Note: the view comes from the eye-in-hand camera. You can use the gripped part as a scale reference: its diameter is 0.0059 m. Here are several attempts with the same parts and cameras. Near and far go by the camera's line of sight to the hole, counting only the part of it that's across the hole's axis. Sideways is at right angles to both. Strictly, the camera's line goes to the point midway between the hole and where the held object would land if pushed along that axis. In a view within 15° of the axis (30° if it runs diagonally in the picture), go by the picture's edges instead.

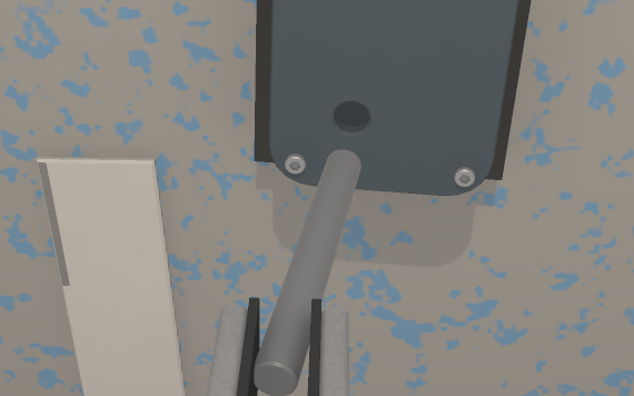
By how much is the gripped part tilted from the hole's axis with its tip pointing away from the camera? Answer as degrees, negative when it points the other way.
-2.1
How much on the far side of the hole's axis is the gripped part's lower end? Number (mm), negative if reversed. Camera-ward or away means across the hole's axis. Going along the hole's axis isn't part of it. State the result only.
-6.3
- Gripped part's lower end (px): [344, 163]
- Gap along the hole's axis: 27.1 mm

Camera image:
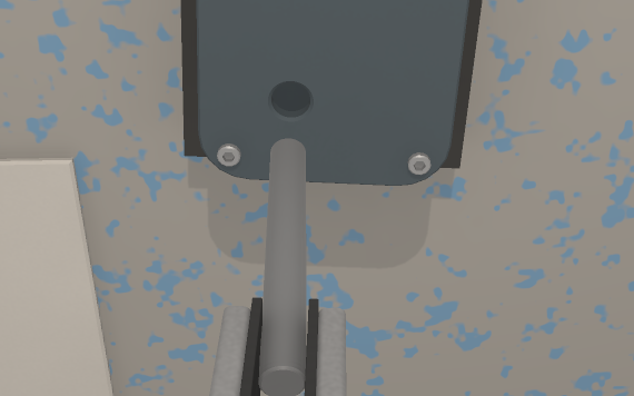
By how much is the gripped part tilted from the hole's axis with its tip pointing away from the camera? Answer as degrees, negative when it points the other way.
-4.8
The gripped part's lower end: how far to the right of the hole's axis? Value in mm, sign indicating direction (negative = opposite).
0.4
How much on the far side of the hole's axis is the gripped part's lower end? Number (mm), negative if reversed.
4.0
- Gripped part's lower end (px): [288, 151]
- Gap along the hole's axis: 10.6 mm

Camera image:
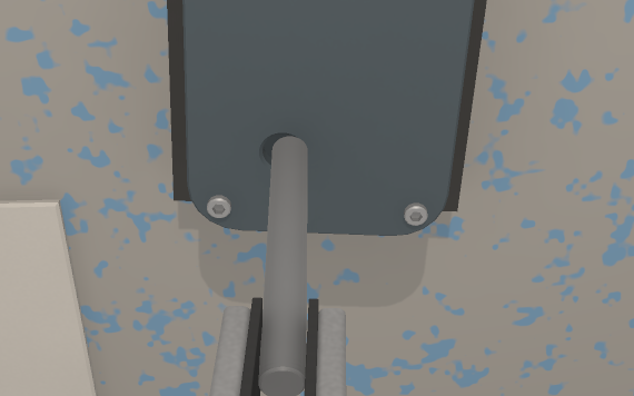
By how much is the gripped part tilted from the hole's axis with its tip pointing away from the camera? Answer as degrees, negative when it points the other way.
-4.5
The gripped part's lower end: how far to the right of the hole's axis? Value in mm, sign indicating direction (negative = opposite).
1.1
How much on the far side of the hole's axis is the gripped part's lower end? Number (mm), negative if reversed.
-1.8
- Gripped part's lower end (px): [290, 149]
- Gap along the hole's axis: 1.6 mm

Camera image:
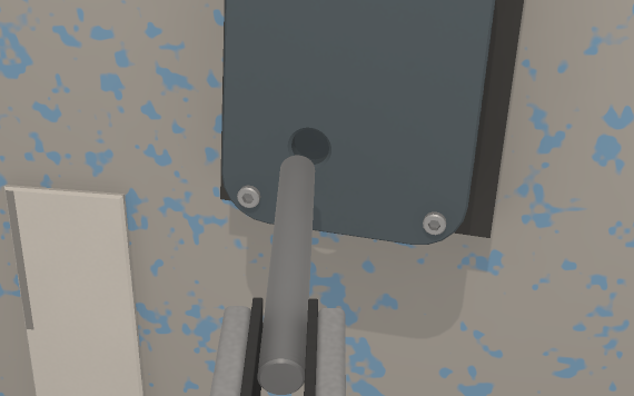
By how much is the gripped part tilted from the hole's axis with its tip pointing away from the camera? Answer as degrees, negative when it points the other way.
-0.6
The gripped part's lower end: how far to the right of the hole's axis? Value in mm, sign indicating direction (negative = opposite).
0.0
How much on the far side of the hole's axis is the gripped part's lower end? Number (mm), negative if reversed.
0.0
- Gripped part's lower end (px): [297, 169]
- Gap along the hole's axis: 9.1 mm

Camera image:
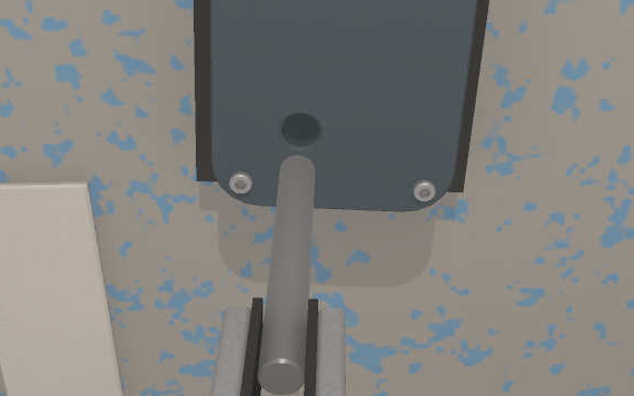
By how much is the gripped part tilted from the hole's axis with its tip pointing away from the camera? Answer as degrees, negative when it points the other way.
0.0
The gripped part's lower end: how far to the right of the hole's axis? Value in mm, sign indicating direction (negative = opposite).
0.0
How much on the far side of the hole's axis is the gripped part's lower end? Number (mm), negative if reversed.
0.0
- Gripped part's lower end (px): [297, 169]
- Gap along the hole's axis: 13.1 mm

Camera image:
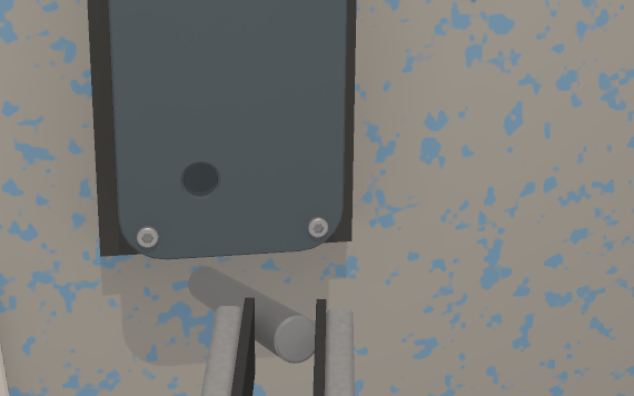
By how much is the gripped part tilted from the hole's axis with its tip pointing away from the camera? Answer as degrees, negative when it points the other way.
14.6
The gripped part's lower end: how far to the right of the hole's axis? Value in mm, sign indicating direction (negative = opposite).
-1.2
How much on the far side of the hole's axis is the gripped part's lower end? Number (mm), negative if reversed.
8.1
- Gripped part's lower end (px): [204, 283]
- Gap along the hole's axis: 30.6 mm

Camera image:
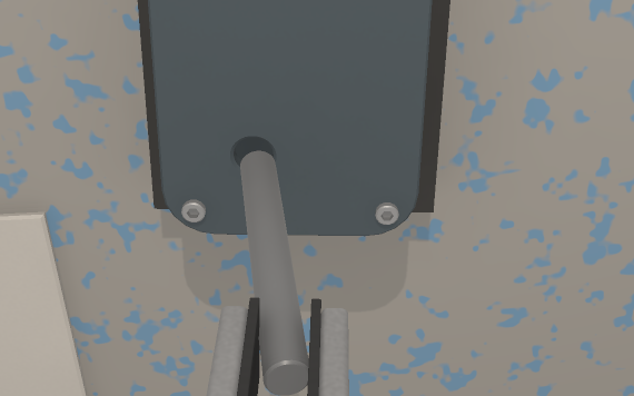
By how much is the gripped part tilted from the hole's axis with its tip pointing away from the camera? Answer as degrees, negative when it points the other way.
-0.7
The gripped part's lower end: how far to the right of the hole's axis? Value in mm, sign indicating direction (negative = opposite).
1.0
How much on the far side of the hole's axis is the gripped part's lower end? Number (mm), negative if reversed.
-1.4
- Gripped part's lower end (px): [257, 164]
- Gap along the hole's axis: 5.0 mm
